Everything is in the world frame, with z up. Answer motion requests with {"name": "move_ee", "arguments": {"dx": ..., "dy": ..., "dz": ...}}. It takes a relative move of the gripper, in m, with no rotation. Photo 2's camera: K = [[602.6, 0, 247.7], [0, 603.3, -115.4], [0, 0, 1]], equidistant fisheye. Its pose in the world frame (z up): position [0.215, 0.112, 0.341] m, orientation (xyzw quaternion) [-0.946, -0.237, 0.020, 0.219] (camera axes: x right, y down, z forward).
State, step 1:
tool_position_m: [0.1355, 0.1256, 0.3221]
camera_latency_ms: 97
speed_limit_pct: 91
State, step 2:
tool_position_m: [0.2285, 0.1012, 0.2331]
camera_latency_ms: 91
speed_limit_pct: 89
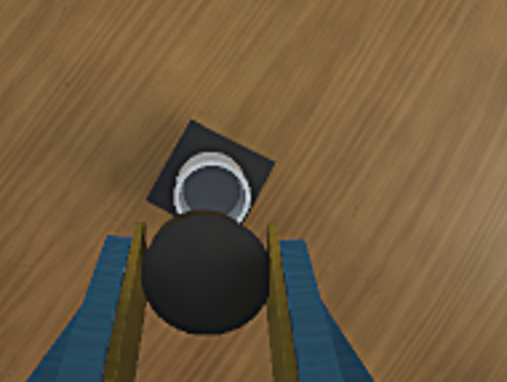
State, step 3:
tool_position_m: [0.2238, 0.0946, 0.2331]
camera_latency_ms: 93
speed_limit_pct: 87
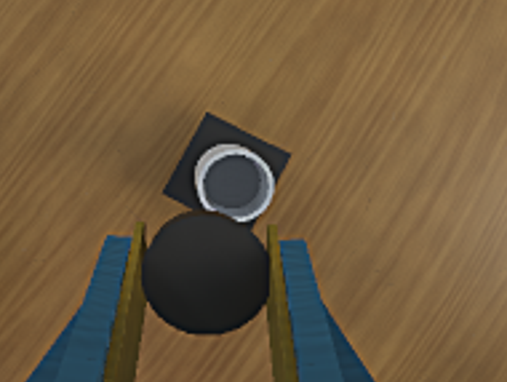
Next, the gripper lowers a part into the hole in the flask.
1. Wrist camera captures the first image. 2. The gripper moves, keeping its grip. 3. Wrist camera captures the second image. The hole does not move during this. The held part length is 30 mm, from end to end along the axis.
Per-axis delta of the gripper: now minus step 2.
[-0.0047, -0.0066, 0.0000]
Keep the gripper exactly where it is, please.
{"name": "move_ee", "arguments": {"dx": 0.0000, "dy": 0.0000, "dz": 0.0000}}
